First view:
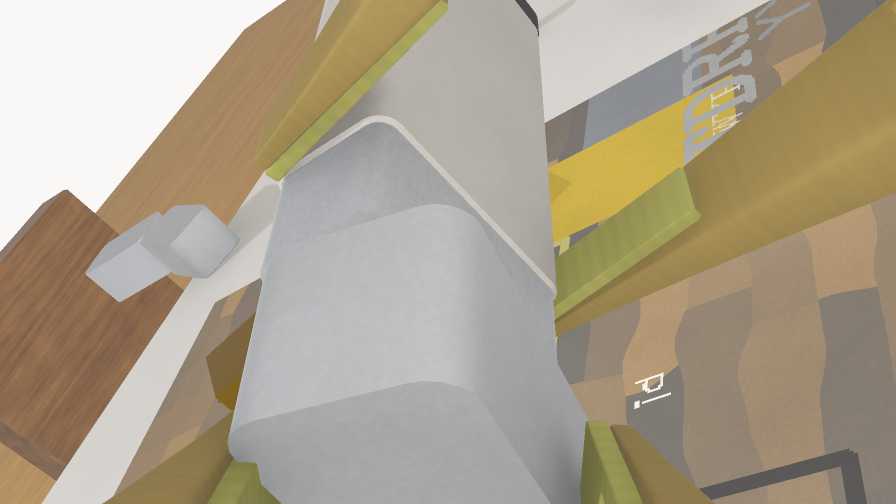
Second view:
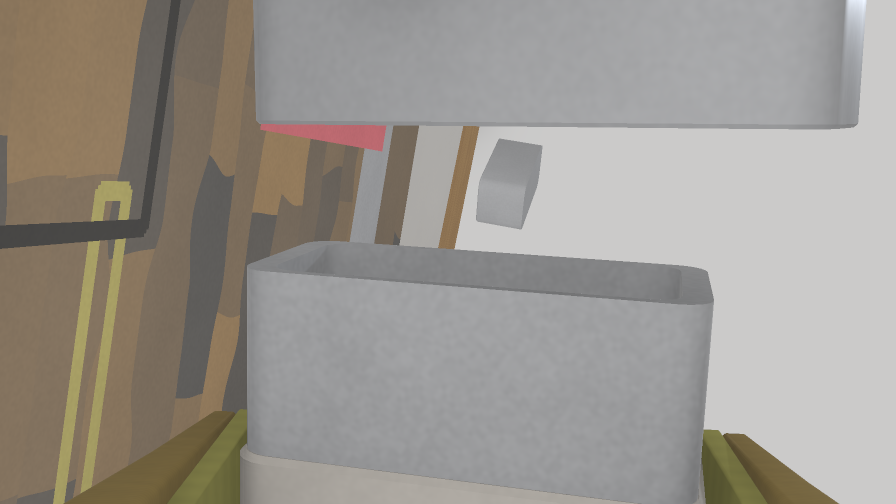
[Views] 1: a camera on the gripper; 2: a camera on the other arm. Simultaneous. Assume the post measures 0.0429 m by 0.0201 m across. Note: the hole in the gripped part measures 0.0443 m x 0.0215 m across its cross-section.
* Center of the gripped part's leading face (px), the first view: (445, 361)
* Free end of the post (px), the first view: (417, 334)
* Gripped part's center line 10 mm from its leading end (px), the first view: (443, 435)
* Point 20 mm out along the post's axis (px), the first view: (408, 461)
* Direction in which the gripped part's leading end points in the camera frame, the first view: [0.02, -0.71, 0.70]
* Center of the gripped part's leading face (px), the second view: (546, 125)
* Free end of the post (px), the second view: (483, 268)
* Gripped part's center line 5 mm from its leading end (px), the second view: (547, 64)
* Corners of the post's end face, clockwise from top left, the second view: (235, 269), (315, 239), (706, 267), (715, 307)
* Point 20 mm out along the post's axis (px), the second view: (492, 59)
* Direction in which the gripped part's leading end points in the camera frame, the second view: [-0.01, 0.99, 0.14]
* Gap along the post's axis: 14.3 mm
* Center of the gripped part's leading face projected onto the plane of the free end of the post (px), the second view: (537, 294)
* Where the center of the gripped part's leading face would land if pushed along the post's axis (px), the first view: (449, 273)

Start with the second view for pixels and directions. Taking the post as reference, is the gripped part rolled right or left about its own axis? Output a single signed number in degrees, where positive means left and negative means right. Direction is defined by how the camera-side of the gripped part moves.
14.3

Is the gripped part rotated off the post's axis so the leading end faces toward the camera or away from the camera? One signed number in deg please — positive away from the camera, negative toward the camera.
-0.9

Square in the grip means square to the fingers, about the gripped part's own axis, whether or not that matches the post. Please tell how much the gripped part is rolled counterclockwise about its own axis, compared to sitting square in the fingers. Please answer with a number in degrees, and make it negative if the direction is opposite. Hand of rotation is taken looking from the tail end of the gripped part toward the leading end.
25.6

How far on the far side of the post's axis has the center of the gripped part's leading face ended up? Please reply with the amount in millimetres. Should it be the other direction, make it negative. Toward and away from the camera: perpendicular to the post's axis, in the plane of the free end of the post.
-11.5

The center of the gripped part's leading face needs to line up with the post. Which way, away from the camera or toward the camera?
Away

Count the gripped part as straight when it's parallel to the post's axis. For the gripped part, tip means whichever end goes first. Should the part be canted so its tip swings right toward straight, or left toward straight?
Left

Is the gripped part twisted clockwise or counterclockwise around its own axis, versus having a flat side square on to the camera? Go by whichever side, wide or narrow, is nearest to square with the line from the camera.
Clockwise

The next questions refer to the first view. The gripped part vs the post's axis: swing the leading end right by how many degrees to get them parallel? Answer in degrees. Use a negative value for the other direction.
0.7
